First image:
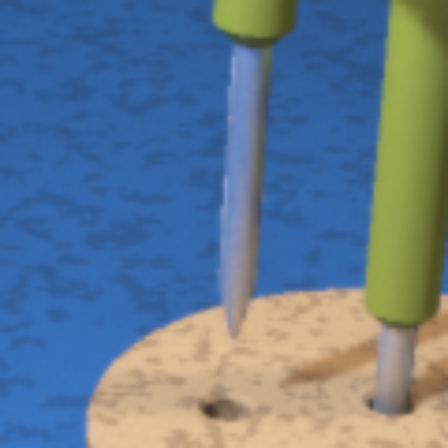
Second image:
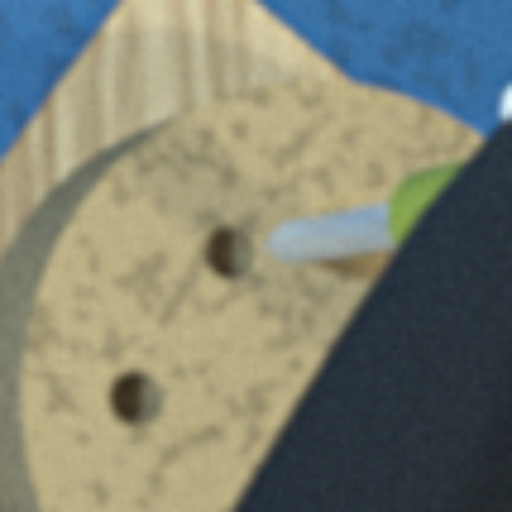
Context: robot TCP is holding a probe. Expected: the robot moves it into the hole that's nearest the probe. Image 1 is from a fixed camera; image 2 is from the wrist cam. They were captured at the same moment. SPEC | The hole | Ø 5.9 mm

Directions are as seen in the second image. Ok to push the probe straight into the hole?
Yes. It's lined up and straight, so slide it straight in.
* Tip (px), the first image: [233, 338]
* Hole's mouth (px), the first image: [227, 406]
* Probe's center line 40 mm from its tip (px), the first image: [255, 4]
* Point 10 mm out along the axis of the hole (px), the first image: [231, 331]
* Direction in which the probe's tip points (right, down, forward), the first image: [-0.07, 0.86, 0.51]
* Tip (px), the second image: [266, 246]
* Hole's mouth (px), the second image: [233, 253]
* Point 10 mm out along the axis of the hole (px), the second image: [266, 247]
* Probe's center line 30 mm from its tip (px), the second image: [391, 225]
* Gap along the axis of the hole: 9 mm
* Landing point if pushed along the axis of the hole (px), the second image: [237, 252]
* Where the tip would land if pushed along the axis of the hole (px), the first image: [229, 404]
